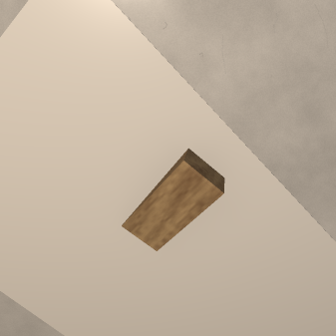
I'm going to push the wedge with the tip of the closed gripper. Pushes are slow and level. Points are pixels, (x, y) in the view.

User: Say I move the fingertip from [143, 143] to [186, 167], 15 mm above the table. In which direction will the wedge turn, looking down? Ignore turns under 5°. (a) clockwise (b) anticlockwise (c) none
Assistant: a

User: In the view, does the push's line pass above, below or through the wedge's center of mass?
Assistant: Above it

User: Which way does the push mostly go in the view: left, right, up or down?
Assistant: right
